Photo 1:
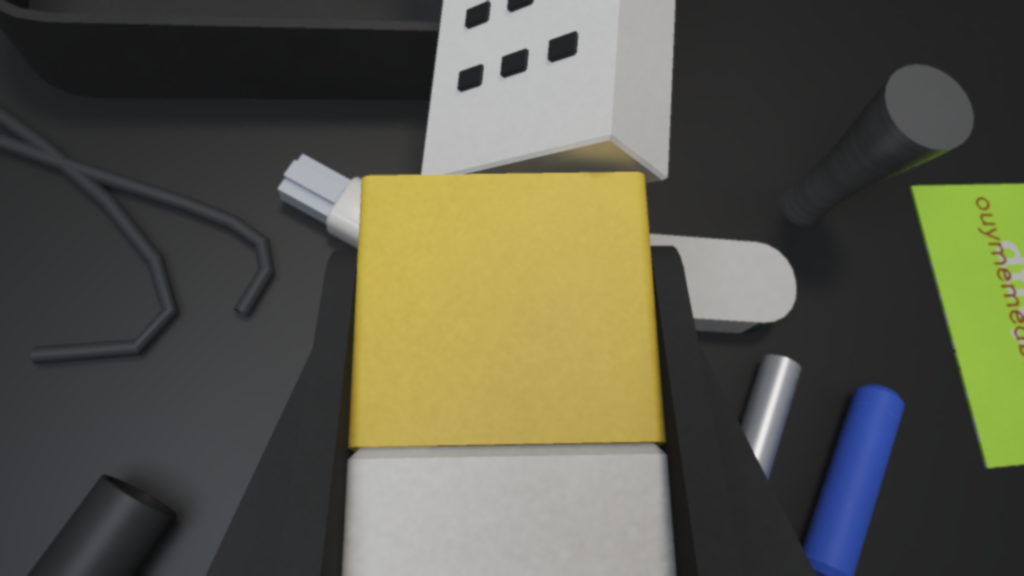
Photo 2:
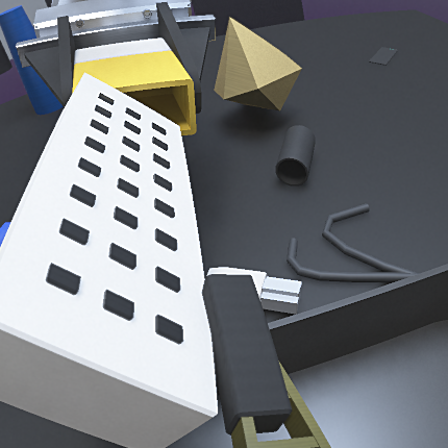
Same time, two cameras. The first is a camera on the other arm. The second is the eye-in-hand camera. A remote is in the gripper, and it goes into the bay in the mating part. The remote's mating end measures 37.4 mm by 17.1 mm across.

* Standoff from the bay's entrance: 0.37 cm

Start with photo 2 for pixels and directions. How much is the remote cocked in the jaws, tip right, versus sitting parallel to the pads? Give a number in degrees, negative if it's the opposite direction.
6.1

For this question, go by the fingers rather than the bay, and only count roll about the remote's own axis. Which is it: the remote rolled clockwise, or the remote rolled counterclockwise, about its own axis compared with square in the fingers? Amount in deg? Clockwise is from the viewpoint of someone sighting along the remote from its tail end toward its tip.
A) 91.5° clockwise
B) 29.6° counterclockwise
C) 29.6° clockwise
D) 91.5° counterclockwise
C

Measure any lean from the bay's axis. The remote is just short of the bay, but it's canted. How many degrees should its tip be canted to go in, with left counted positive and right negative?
+5.8°

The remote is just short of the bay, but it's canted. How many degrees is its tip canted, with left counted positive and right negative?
-5.8°
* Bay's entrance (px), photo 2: (136, 113)
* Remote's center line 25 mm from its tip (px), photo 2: (117, 145)
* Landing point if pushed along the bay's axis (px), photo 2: (120, 113)

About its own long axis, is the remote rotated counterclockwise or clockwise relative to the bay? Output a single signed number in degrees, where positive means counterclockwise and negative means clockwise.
-38.2

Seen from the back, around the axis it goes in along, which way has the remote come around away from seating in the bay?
Clockwise
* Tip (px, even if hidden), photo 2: (120, 117)
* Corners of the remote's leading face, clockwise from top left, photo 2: (85, 74), (177, 126), (152, 159), (64, 111)
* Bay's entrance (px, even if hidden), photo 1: (503, 205)

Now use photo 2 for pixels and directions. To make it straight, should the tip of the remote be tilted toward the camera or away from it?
The tip should be tilted 4.8° toward the camera.

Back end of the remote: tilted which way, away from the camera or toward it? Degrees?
Toward the camera, 4.8°
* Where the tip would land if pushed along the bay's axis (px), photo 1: (539, 202)

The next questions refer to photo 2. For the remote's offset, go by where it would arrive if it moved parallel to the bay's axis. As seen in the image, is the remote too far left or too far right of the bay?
Too far left

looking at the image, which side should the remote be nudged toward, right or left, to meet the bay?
right
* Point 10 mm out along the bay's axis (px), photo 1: (502, 150)
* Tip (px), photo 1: (538, 181)
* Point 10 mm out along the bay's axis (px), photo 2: (139, 125)
